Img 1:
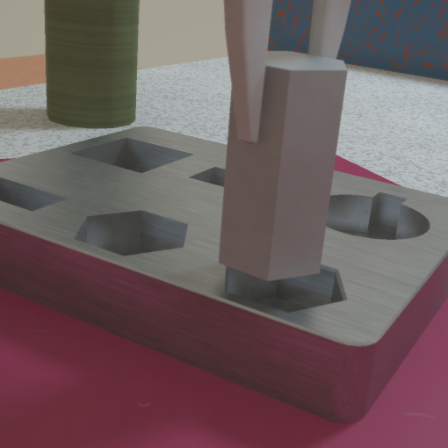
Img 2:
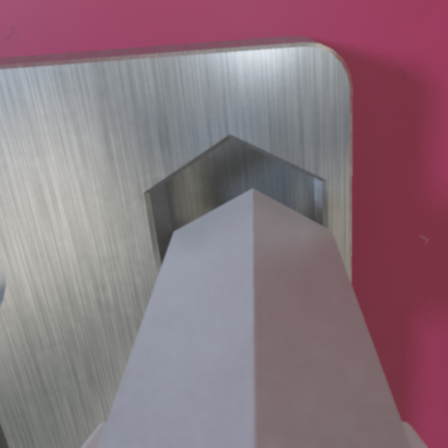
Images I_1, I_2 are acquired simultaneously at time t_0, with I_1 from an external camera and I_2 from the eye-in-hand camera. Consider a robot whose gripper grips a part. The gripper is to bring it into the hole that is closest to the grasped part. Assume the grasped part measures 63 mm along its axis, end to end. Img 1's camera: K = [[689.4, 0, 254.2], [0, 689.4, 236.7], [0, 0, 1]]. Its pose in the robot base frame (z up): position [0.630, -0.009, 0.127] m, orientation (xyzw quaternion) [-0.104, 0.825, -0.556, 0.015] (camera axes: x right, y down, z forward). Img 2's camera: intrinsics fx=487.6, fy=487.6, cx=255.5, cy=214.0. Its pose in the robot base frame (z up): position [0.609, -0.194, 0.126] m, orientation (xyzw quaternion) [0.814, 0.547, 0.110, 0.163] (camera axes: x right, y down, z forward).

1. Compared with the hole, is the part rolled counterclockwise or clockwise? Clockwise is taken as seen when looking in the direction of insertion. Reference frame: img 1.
clockwise
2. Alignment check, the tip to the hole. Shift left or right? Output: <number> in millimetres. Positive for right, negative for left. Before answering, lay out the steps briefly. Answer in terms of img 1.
Tip at (269, 256), hole at (284, 279)
Gap along the axis ≈ 8.1 mm
Pushed straight in, it lands at (267, 278)
Its miss has a component of 16.8 px left
Scale that way ≈ 3.02 px/mm
Offset = 16.8 / 3.02 = 5.6 mm
Final answer: 5.6
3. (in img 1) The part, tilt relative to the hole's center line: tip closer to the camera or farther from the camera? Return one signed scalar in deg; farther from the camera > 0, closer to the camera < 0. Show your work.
If it were straight, the part would be seen about 66° from end-on
It's seen about 66° from end-on
Its tail end leans 66 - 66 = 0°
Final answer: 0
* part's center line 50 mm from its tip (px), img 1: (285, 104)
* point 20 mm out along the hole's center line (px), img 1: (290, 223)
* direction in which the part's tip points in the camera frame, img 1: [-0.09, 0.92, 0.39]
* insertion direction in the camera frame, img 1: [-0.09, 0.92, 0.38]
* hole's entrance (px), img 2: (239, 234)
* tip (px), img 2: (253, 271)
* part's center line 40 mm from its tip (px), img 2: (253, 418)
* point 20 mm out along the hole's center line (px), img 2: (235, 281)
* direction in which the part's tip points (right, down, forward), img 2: [-0.01, -0.38, 0.92]
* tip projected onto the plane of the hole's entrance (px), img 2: (253, 253)
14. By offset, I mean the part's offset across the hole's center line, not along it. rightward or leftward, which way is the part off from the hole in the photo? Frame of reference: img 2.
rightward
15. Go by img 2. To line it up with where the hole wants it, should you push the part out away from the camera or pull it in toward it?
Pull in
